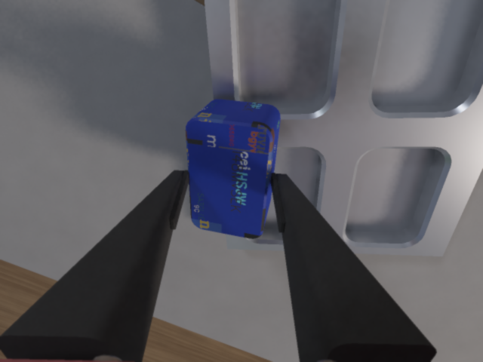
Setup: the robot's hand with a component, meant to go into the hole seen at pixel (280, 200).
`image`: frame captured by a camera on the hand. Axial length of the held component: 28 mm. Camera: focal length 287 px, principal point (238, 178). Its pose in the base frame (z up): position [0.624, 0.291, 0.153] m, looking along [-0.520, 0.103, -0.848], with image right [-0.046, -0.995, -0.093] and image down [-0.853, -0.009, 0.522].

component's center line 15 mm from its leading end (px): (234, 170)
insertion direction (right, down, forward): [0.09, -0.52, 0.85]
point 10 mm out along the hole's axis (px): (280, 211)
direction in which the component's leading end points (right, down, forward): [0.23, -0.50, 0.83]
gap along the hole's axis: 6 mm
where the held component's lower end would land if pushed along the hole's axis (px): (242, 151)
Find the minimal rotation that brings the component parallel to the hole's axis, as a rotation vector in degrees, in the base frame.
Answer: [8, -1, 0]
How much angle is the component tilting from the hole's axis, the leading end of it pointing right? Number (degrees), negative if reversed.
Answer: 8
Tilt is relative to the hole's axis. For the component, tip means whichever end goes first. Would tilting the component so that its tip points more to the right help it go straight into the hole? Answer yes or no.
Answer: no
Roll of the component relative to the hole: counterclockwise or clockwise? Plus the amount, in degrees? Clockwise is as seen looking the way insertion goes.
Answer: 5° clockwise
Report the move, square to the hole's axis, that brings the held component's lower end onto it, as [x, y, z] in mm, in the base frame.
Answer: [-31.5, -20.7, 0.0]
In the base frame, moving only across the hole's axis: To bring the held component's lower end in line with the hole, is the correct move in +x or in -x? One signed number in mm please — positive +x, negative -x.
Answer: -32
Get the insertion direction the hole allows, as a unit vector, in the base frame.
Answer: [0.00, 0.00, -1.00]
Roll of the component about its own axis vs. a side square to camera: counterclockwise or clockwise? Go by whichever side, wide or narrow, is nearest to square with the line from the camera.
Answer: counterclockwise
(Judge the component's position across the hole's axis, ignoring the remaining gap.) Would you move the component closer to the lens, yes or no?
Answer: No
